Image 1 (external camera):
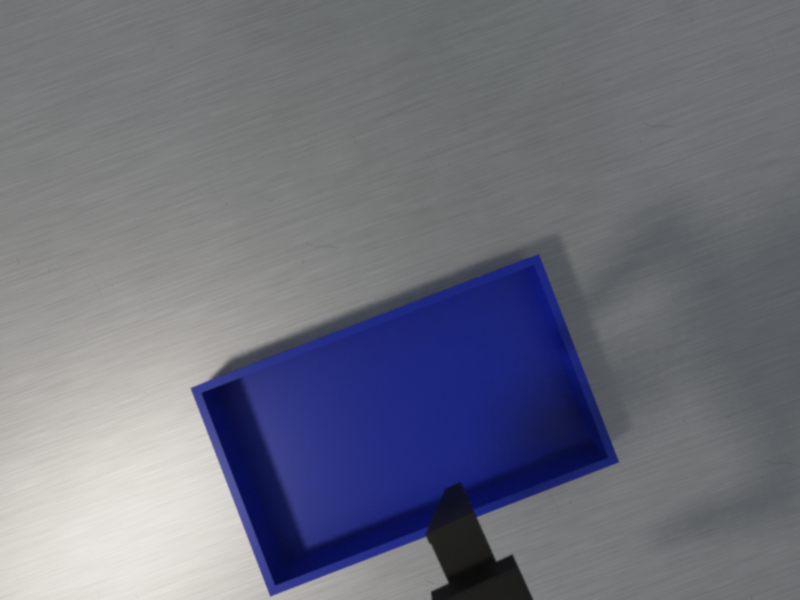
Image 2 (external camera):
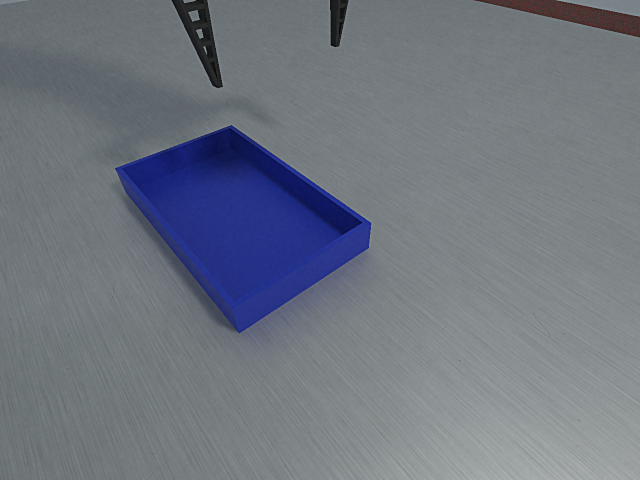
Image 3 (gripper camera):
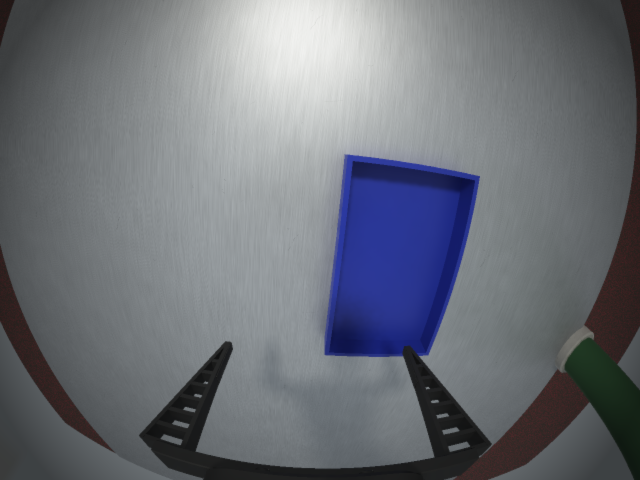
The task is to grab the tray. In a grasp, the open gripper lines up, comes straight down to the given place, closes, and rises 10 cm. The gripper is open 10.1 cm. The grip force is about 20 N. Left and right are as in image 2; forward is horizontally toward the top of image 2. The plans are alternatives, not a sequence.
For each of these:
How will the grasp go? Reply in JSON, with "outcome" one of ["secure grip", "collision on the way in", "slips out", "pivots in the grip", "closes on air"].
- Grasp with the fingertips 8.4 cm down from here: {"outcome": "secure grip"}
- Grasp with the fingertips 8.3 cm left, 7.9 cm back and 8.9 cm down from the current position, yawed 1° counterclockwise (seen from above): {"outcome": "secure grip"}
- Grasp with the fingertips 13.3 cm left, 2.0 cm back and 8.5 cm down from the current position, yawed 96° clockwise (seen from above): {"outcome": "collision on the way in"}
